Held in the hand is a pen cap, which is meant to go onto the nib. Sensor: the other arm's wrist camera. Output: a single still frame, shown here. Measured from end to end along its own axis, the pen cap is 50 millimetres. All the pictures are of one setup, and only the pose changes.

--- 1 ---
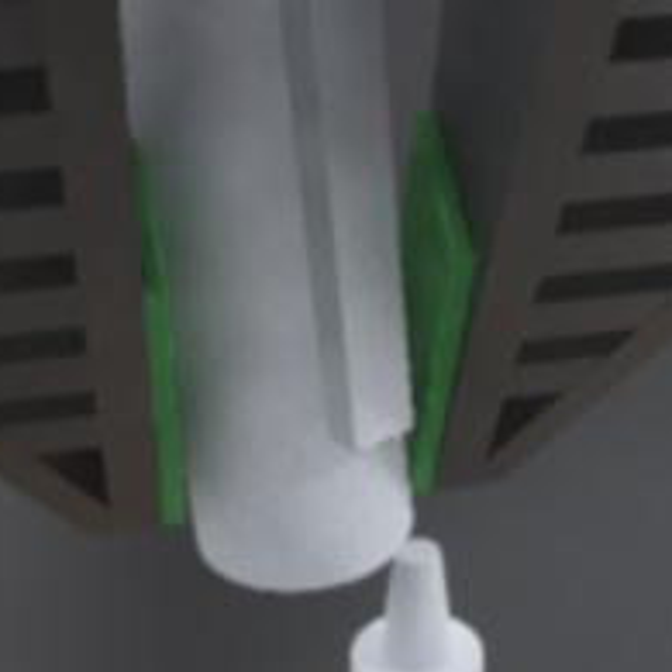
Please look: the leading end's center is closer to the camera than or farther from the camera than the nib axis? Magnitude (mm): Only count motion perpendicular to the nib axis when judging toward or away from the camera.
1.3 mm closer
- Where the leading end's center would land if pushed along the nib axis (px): [307, 565]

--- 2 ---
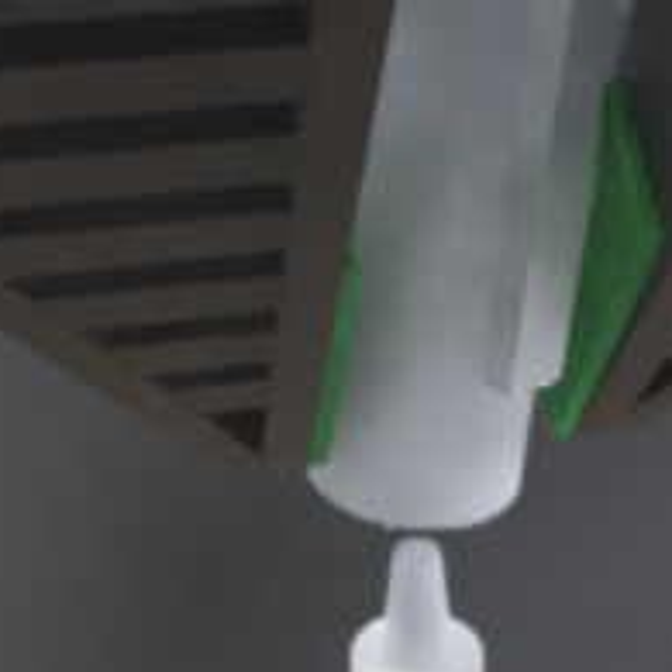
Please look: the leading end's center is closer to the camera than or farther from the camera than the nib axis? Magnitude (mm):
1.5 mm farther
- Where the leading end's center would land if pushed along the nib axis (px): [412, 538]

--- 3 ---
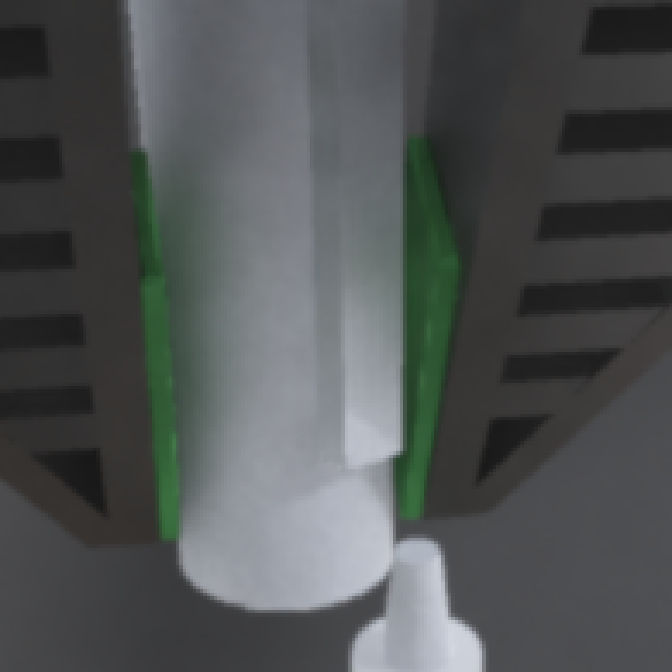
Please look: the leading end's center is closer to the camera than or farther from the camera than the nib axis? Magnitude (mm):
1.5 mm closer
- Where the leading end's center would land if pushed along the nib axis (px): [288, 568]

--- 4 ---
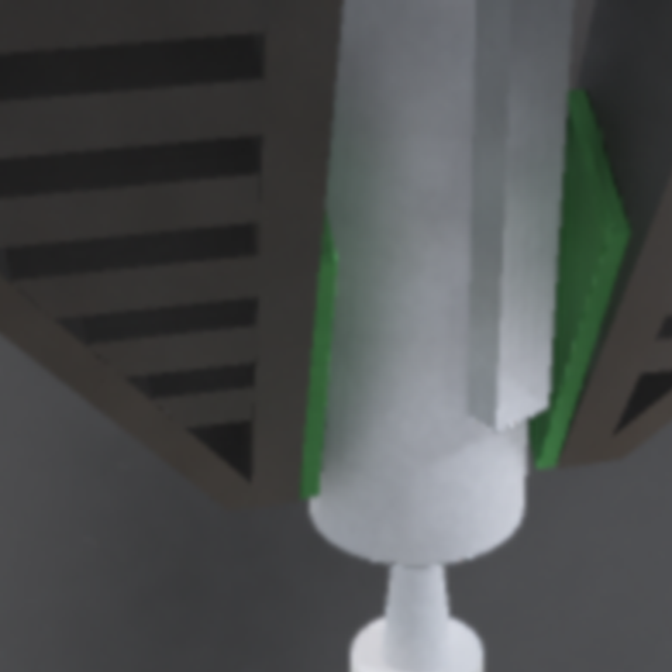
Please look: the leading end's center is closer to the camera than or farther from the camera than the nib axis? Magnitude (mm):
0.1 mm farther
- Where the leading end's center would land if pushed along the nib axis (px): [416, 551]

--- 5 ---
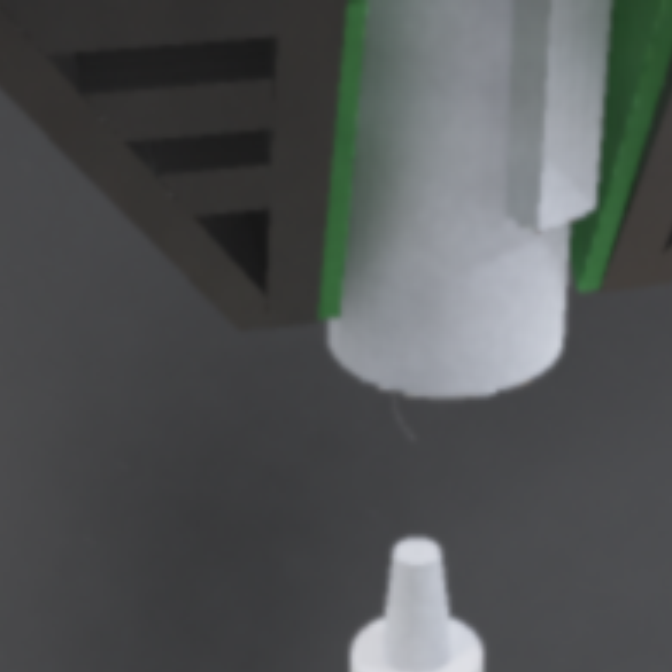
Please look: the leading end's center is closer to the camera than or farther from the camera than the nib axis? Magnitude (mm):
0.7 mm closer
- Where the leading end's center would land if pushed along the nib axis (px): [442, 558]

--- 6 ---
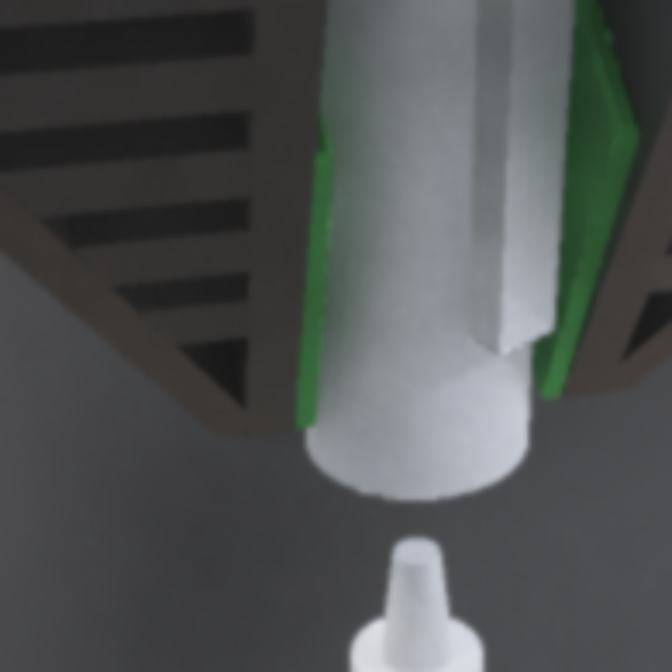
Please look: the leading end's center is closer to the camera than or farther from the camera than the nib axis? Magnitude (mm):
0.0 mm
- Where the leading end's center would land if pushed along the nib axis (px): [416, 551]

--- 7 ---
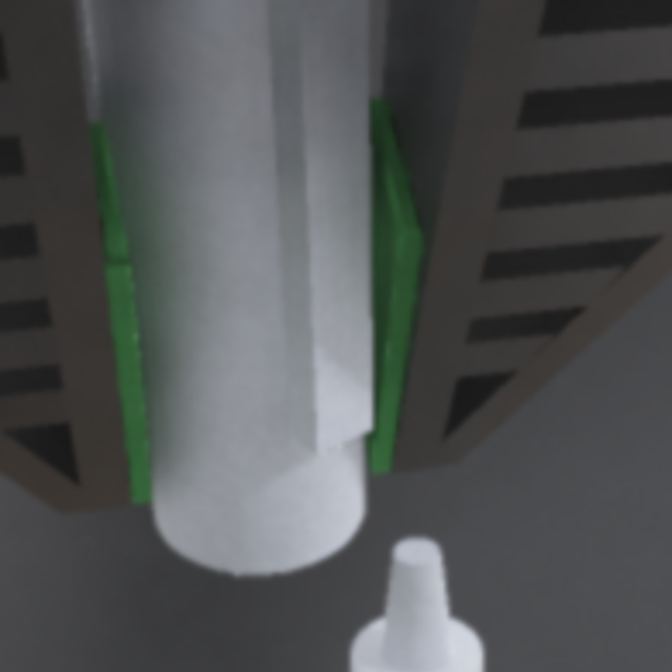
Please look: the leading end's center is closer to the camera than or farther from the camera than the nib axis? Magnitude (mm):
2.4 mm farther
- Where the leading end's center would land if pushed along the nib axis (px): [262, 536]

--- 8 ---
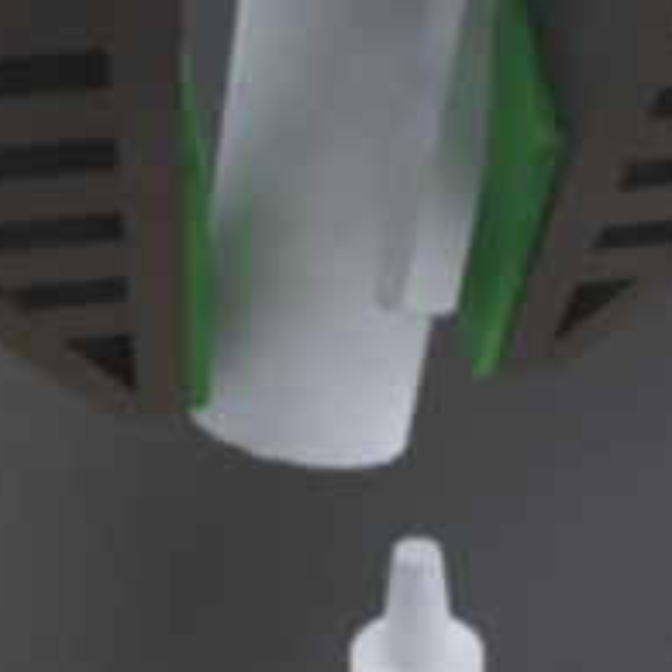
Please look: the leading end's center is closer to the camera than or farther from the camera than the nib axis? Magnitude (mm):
0.7 mm farther
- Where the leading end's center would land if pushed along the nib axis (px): [303, 548]
